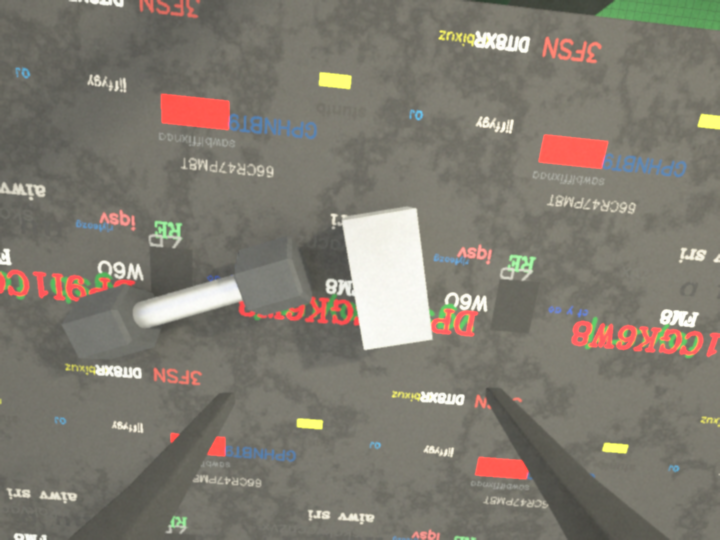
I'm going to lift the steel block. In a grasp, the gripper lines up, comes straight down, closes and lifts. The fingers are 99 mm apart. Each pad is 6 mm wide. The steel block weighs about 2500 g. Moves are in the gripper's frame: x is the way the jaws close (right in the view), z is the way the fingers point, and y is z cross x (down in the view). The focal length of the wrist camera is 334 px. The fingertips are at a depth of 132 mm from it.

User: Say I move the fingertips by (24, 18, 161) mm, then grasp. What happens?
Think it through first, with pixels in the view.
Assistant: Open fingertips: (329, 306) and (442, 305)
Their height above the table: 32 mm
Way in: clear.
The fingers overlap it by 19 mm from their tips.
Width at the pads: 58 mm
Once gripped, the pads press on it about 5° from head-on.
Weight: about 2500 g
Center of mass: (386, 275), 26 mm horizontally from the middle of where it's gripped
That's more twist than the pads can resist.
Answer: It swings in the fingers, since they grip too far from its center of mass.

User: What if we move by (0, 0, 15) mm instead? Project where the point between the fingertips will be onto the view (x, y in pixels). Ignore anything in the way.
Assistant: (360, 375)

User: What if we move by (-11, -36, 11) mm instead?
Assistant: (331, 300)

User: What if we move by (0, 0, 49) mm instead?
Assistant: (359, 342)

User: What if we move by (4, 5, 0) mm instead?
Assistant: (370, 407)
